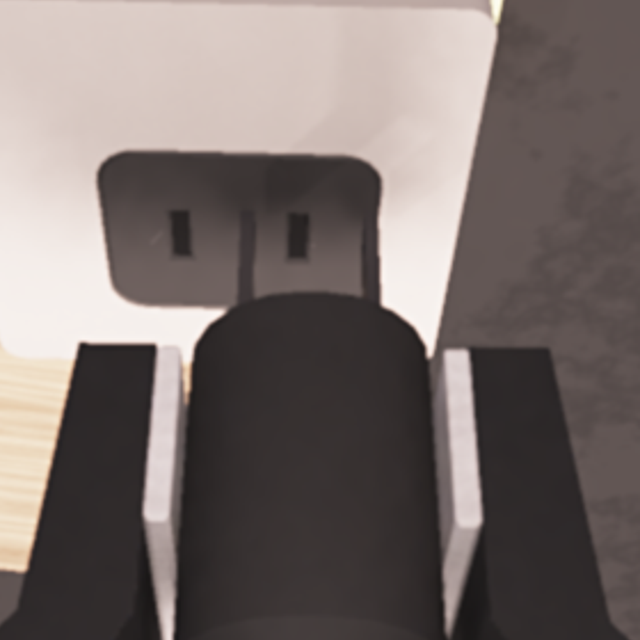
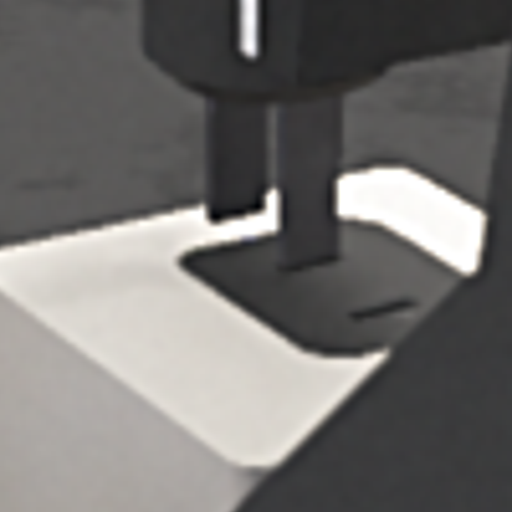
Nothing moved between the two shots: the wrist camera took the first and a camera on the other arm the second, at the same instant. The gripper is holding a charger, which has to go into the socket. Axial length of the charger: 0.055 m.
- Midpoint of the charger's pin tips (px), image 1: [309, 230]
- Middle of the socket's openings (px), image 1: [239, 237]
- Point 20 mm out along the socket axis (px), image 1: [232, 383]
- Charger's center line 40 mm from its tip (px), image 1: [308, 558]
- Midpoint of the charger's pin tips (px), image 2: [271, 240]
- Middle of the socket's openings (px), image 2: [346, 283]
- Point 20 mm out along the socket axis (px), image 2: [353, 89]
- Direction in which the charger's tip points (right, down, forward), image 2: [-0.06, 0.94, 0.32]
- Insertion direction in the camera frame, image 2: [-0.08, 0.94, 0.32]
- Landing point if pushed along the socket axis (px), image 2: [270, 265]
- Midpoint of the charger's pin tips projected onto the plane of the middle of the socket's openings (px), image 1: [309, 212]
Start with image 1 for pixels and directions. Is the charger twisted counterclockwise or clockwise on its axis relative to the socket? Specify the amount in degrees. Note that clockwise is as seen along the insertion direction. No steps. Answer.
Counterclockwise, 1 degree
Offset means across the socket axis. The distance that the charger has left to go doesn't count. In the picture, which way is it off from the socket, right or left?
right
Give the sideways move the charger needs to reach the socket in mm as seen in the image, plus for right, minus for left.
-7.4 mm
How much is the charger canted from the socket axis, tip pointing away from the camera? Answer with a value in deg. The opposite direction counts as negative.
1
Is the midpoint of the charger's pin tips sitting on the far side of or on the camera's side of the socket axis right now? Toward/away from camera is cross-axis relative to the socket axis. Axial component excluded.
Camera's side
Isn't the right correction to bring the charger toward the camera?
No
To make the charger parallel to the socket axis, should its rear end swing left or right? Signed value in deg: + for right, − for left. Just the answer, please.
0
